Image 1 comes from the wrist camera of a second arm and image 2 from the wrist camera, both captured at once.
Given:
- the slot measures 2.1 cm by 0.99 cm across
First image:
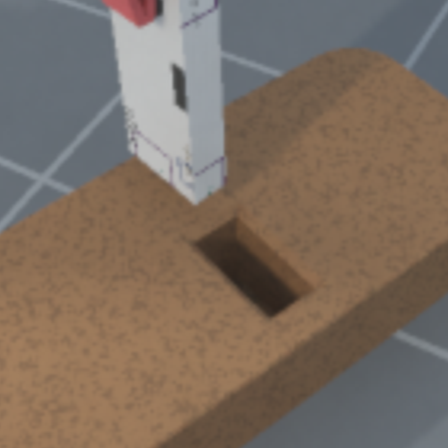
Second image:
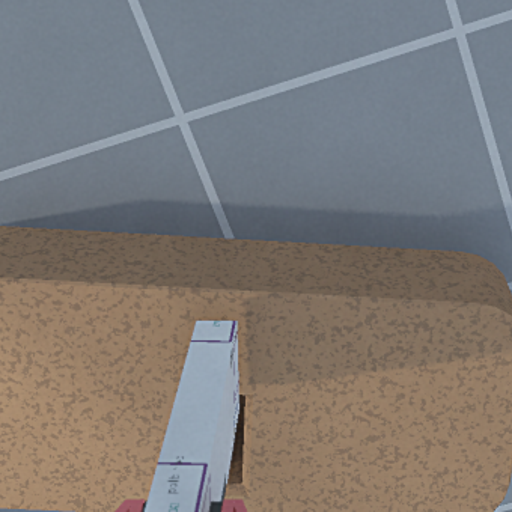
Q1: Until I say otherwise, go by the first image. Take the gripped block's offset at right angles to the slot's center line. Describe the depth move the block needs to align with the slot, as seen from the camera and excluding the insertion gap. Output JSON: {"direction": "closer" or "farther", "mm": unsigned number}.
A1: {"direction": "closer", "mm": 17.3}
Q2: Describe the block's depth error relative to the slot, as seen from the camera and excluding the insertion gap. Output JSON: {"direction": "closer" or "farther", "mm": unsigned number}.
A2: {"direction": "farther", "mm": 17.3}
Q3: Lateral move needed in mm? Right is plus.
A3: 12.6 mm
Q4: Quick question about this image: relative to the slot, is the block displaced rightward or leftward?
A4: It's displaced leftward.
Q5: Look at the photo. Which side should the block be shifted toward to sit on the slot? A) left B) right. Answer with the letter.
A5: B
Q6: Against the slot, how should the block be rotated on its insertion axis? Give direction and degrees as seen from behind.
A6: Clockwise 3°
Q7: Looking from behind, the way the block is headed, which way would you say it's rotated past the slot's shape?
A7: Counterclockwise.
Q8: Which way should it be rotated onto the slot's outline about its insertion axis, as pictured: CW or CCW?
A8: CW
